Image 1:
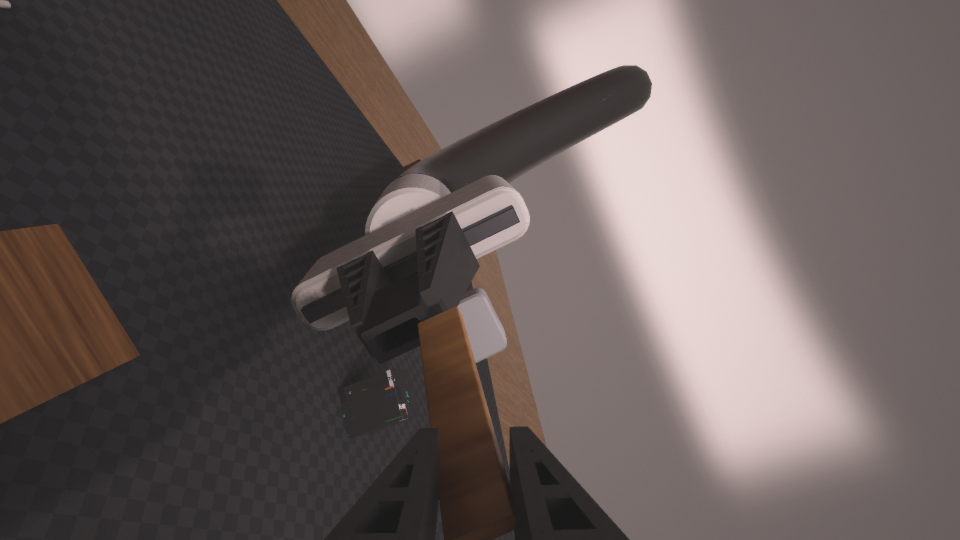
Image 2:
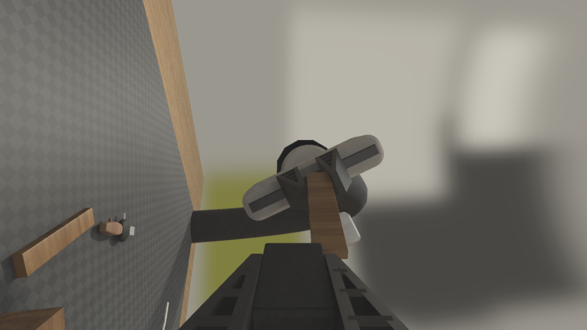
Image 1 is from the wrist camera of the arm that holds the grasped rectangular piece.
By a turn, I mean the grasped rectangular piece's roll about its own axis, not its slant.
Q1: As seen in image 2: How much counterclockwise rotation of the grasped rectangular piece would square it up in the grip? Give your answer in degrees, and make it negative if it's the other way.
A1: 21.7
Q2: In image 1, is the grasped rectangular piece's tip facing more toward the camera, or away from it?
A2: away
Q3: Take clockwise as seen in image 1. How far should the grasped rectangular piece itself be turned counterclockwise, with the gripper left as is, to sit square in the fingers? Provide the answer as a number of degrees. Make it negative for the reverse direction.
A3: -21.7
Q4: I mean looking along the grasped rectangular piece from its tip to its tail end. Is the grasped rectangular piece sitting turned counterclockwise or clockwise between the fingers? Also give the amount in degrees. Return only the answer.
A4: clockwise, 21.7 deg
